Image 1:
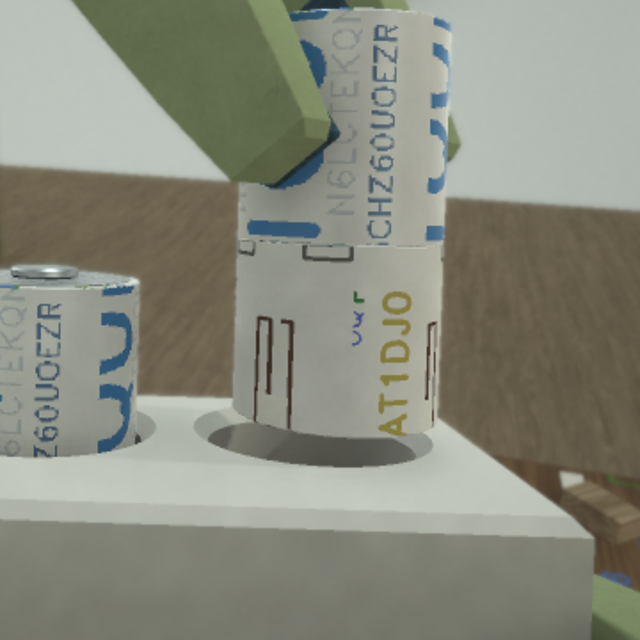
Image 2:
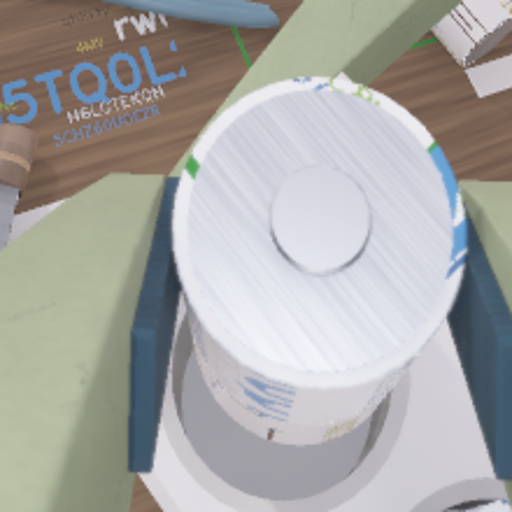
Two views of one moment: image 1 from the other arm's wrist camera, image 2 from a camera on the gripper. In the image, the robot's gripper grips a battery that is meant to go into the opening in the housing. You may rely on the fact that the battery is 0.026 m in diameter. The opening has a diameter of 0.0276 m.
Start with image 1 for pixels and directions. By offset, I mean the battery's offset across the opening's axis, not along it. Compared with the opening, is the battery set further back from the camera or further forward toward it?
Further forward
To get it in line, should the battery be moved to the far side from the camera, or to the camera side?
To the far side from the camera, 4 mm.
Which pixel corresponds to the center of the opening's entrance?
(309, 431)
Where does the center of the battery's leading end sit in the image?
(331, 413)
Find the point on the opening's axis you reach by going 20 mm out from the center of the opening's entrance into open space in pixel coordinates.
(314, 284)
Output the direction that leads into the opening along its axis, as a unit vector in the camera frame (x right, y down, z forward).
[-0.03, 1.00, 0.02]
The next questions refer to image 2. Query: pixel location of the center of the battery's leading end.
(298, 321)
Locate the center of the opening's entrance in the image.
(282, 365)
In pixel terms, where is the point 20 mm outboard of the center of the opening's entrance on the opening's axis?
(287, 338)
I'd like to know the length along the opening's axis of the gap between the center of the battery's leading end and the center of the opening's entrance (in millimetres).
4
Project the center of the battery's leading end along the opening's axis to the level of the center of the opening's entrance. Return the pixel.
(297, 326)
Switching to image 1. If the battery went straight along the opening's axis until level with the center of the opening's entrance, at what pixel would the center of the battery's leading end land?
(331, 440)
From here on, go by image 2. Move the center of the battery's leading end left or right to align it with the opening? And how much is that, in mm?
2 mm left
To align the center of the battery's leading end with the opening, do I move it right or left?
left
